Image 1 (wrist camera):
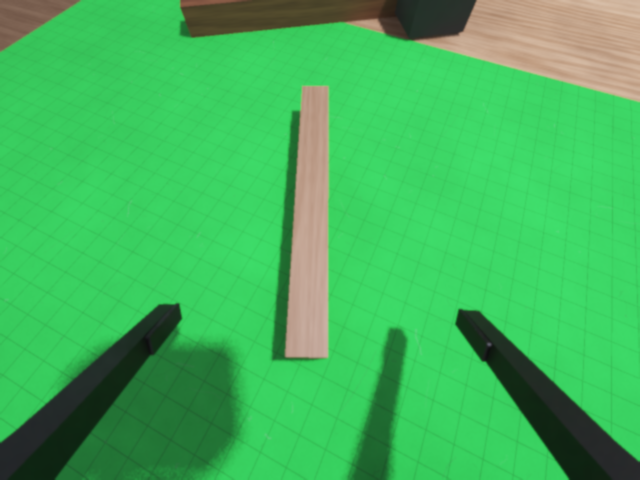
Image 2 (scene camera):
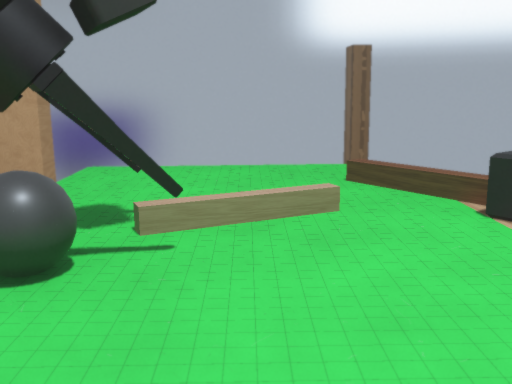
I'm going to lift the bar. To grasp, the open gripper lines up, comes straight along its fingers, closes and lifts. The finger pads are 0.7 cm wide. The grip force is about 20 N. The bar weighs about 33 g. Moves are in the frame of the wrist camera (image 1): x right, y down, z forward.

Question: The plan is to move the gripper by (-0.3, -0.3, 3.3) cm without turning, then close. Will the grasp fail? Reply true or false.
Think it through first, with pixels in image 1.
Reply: Open fingertips: (210, 286) and (415, 290)
Their height above the table: 0.8 cm
Way in: clear.
The fingers overlap it by 2.0 cm from their tips.
Width at the pads: 1.6 cm
Once gripped, the pads press on it head-on.
Weight: about 33 g
Center of mass: (312, 199)
The pads can hold that.
Answer: false

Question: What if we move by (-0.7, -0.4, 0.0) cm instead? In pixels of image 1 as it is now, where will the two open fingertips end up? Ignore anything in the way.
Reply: (162, 299) and (436, 304)

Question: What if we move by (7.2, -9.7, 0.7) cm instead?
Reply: (375, 57) and (631, 62)
